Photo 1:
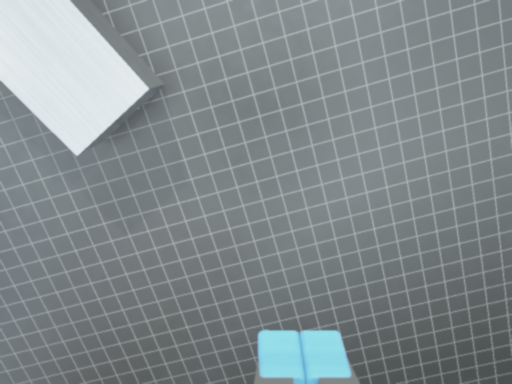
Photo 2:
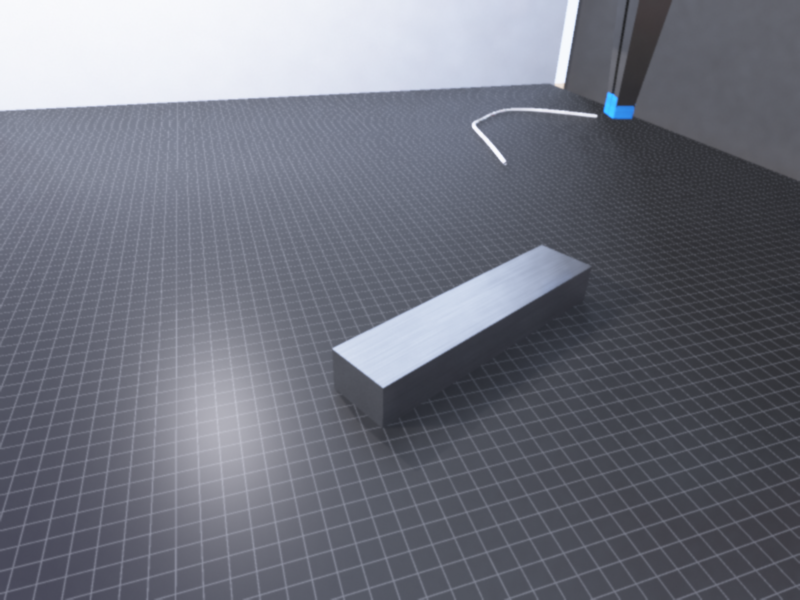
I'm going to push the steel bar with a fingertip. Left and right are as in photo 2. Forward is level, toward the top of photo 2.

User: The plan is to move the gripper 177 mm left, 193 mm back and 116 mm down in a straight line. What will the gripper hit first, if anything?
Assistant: The steel bar
